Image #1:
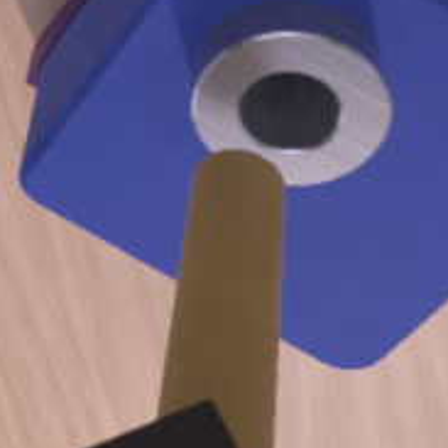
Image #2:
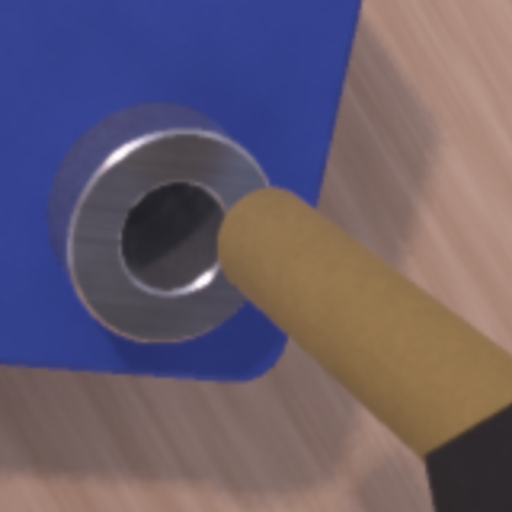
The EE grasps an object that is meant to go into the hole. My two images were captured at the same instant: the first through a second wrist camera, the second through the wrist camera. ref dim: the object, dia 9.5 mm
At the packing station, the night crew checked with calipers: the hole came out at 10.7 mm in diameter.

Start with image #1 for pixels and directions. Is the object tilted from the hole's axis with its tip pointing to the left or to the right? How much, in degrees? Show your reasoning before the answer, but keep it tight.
Tip at (238, 185)
30 mm back along its center line: (218, 383)
If it were straight, that would be at (247, 387)
The difference has a component of 28.6 px to the left
At about 12.07 px/mm, that's 28.6 / 12.07 = 2.4 mm
Its rear end leans asin(2.4 / 30) = 5° that way, so its tip points to the right
Answer: right, 5°

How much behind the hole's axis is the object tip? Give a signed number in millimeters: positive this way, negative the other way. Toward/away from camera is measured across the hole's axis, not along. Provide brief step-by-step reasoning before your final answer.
Image #1: tip at (238, 185), hole at (289, 113)
Image #2: tip at (265, 240), hole at (175, 238)
Let g be the gap along the axis, d the offset away from image #1's camera, and s the offset to the right in image #1
s ≈ -5.9 mm
In image #1 it looks 7.6 mm out along the axis: 0.54 g + 0.84 d + 0.03 s = 7.6
In image #2 it looks 5.2 mm out along the axis: 0.5 g - 0.85 d - 0.18 s = 5.2
Solving: g = 11.5 mm, d = 1.9 mm
Answer: 1.9

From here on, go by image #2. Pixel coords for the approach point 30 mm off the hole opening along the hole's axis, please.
(300, 396)

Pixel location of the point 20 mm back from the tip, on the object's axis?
(381, 336)

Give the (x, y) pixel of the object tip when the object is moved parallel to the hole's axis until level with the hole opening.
(220, 191)

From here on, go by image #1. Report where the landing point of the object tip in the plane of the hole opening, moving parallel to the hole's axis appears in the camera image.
(235, 127)

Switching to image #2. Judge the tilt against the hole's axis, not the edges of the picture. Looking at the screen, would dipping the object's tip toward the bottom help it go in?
No
